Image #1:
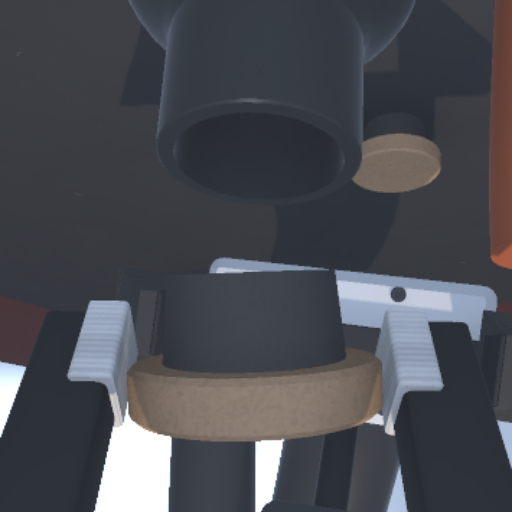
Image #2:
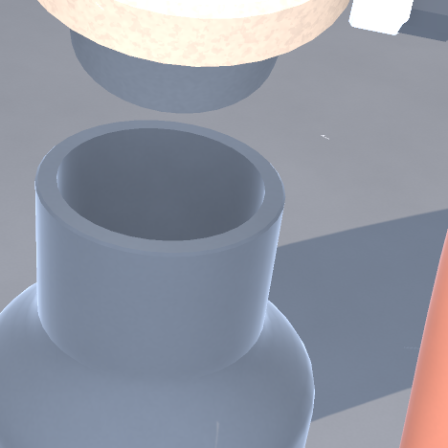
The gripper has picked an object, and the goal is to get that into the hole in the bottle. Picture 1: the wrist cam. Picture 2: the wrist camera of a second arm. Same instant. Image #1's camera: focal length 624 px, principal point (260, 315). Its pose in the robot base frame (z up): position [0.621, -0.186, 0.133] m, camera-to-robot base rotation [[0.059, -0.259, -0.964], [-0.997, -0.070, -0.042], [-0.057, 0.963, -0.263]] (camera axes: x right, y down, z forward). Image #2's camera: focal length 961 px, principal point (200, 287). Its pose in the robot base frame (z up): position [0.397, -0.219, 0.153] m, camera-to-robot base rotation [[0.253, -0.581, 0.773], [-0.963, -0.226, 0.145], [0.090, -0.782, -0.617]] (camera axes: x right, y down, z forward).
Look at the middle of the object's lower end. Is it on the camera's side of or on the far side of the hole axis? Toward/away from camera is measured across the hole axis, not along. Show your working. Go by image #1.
Image #1: leading end at (251, 272), hole at (258, 161)
Image #2: leading end at (175, 35), hole at (161, 179)
Let g be the gap along the axis, d the offset away from image #1's camera, and s the offset to the right in image #1
s ≈ -0.1 mm
In image #1 it looks 18.6 mm out along the axis: 0.87 g + 0.49 d = 18.6
In image #2 it looks 20.0 mm out along the axis: 0.85 g - 0.52 d - 0.12 s = 20.0
Solving: g = 22.4 mm, d = -1.8 mm
Answer: camera's side

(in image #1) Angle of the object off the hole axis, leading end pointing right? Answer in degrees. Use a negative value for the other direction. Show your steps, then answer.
Leading end at (251, 272)
20 mm back along its center line: (255, 387)
If it were straight, that would be at (243, 387)
The difference has a component of 12.1 px right
At about 5.91 px/mm, that's 12.1 / 5.91 = 2.0 mm
Its back end leans asin(2.0 / 20) = 6° that way, so its leading end points left
Answer: -6

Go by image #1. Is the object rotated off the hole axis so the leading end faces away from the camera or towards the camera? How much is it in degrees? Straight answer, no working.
19° towards

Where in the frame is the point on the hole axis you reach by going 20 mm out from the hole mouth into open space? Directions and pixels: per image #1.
(252, 263)

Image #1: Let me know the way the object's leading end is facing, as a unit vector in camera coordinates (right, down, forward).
[-0.04, -1.00, -0.06]

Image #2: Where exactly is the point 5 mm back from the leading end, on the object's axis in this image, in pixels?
(178, 7)

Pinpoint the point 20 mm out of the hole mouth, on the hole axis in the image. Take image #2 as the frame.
(171, 56)

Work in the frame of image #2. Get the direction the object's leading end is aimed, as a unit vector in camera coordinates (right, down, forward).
[-0.11, 0.53, 0.84]

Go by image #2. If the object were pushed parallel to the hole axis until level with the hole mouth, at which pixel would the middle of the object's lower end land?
(164, 173)

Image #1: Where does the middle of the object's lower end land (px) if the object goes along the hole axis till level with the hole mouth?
(258, 156)
